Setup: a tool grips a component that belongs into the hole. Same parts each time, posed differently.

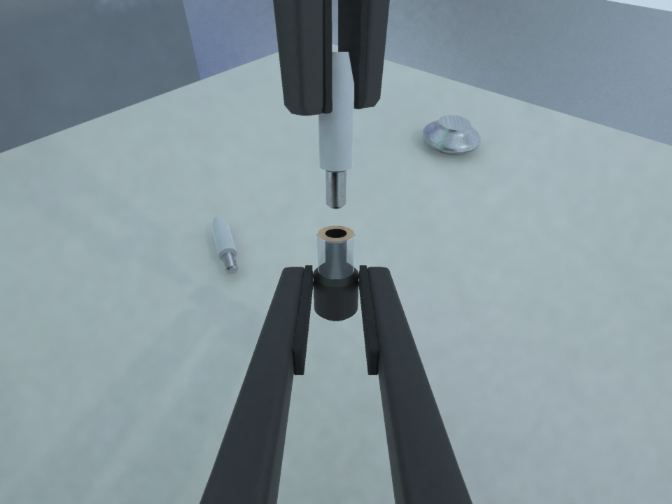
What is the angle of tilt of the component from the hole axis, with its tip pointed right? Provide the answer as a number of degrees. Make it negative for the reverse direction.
0

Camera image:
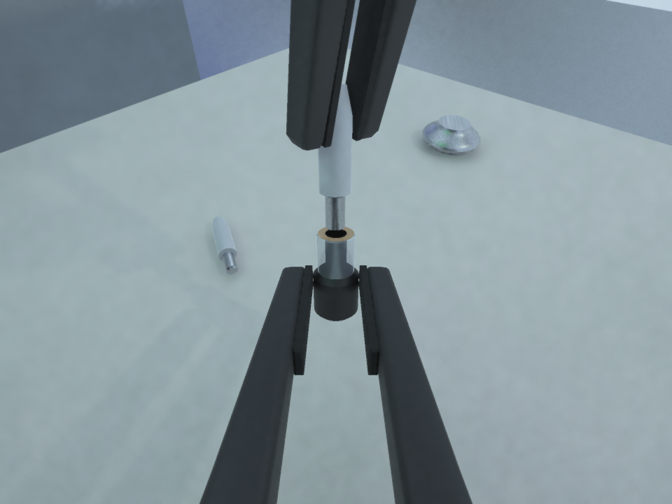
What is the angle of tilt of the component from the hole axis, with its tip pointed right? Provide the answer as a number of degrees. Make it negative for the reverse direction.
0

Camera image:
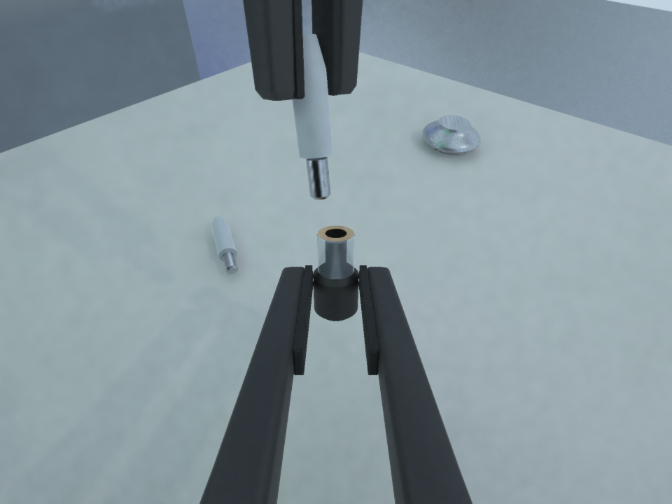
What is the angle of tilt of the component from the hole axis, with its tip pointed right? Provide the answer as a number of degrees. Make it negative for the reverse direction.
+5

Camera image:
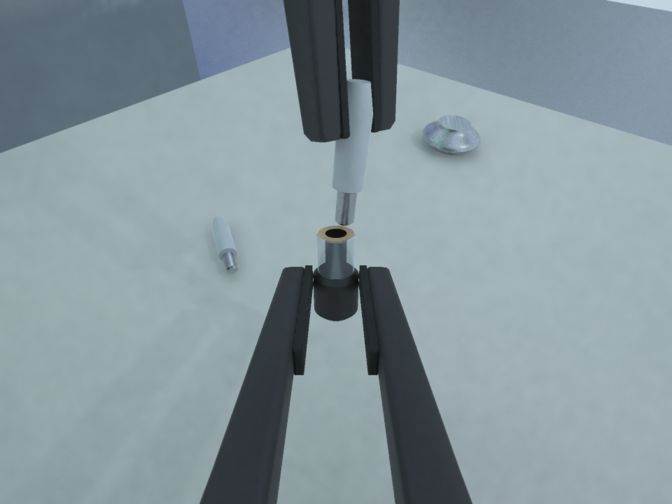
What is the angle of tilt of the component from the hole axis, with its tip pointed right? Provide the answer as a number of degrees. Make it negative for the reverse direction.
-5

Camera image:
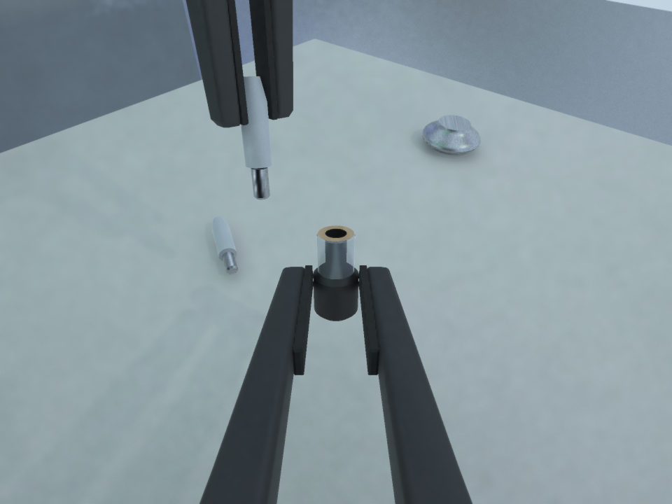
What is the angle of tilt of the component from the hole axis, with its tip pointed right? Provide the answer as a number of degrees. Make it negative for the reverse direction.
0

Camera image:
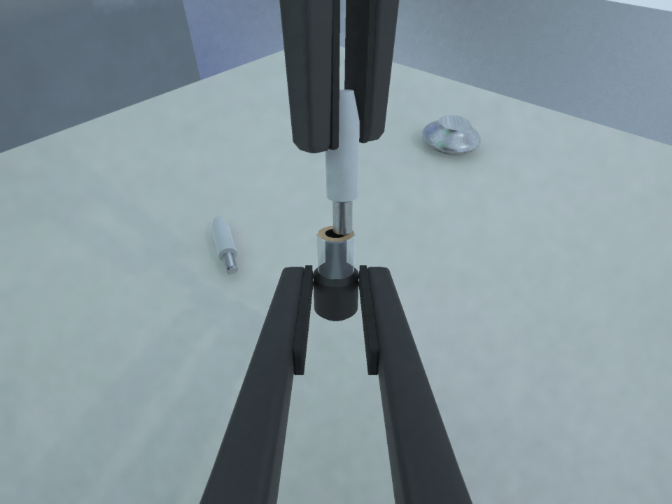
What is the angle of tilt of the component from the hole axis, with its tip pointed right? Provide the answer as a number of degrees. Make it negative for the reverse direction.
+1

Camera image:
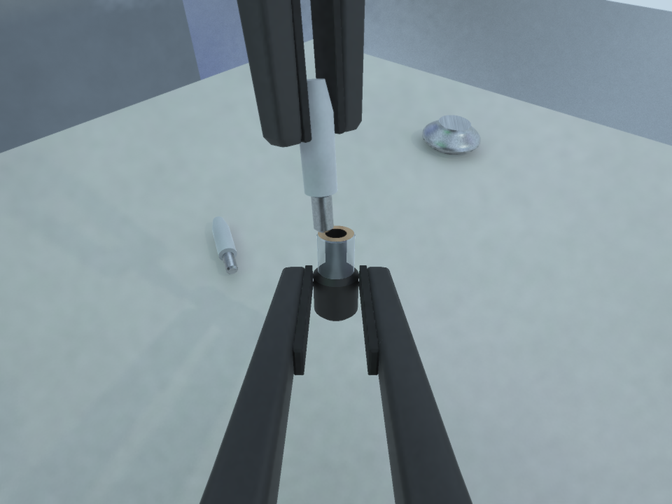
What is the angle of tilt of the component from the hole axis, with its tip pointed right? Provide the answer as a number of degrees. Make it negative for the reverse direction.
+3

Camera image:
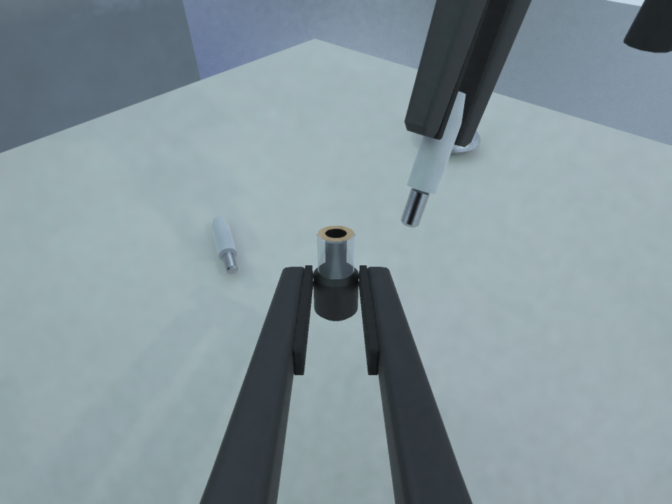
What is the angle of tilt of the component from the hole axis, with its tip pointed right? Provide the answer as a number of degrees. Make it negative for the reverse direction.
-14
